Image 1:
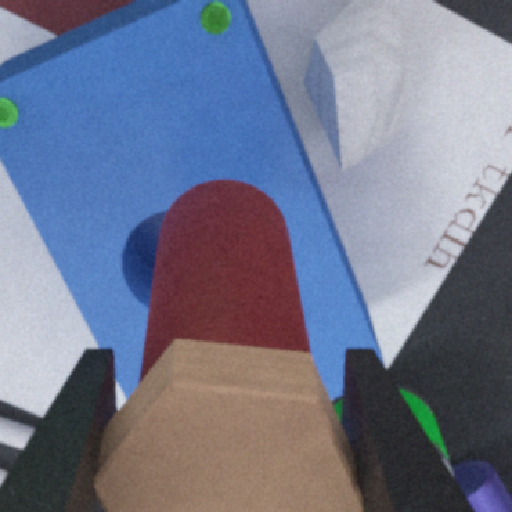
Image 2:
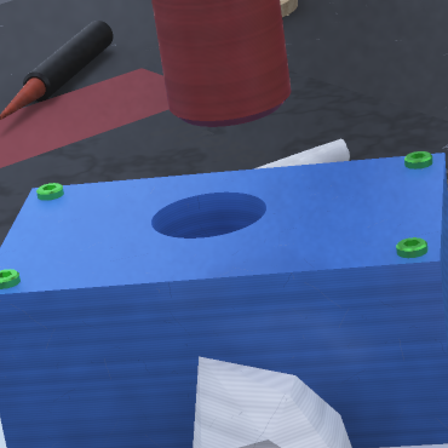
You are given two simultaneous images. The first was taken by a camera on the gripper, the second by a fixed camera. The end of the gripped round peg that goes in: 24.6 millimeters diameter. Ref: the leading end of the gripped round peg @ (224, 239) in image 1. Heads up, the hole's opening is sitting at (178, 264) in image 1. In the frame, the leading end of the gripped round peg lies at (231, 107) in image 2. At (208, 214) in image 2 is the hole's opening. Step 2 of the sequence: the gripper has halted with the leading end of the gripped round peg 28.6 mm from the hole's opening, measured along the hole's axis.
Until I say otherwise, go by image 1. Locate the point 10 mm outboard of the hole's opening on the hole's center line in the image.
(176, 281)
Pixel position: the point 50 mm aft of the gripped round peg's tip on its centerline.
(226, 349)
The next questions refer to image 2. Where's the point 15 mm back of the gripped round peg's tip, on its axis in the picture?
(220, 34)
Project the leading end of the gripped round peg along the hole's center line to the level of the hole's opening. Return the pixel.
(248, 239)
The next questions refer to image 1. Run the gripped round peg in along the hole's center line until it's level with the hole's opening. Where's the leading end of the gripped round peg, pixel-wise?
(224, 195)
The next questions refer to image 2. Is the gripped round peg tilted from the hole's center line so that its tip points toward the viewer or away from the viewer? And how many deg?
Away, 1°
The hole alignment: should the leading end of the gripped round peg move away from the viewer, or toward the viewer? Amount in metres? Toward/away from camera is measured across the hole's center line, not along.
Away, 0.0171 m
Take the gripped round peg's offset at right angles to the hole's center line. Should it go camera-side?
No.
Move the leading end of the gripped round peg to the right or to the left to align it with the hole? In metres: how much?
Left, 0.0076 m
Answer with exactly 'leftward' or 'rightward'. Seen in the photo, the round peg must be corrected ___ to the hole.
leftward
